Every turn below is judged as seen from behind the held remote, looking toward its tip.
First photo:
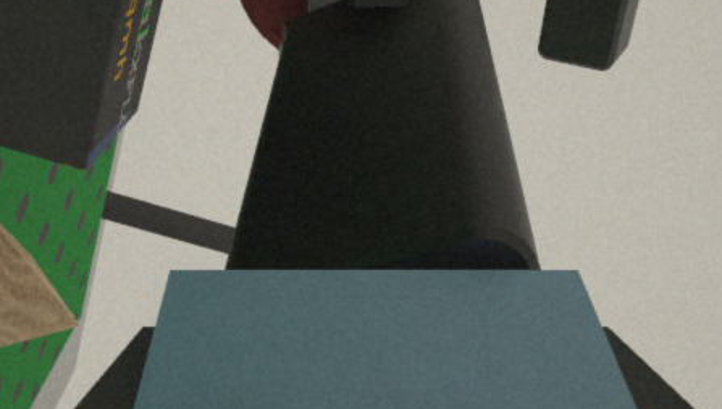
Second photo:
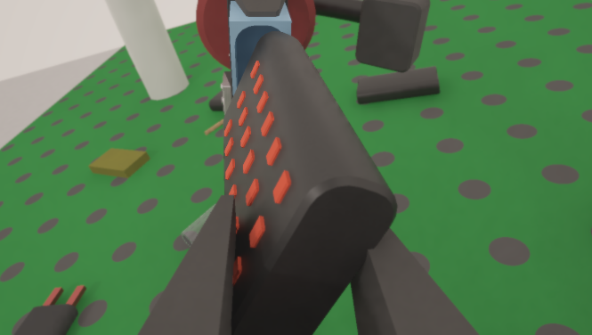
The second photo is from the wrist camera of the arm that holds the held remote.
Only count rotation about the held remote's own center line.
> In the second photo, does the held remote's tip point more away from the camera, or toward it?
away
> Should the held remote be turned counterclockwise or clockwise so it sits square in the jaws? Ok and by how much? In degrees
counterclockwise, 24°
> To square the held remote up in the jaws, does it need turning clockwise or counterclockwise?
counterclockwise
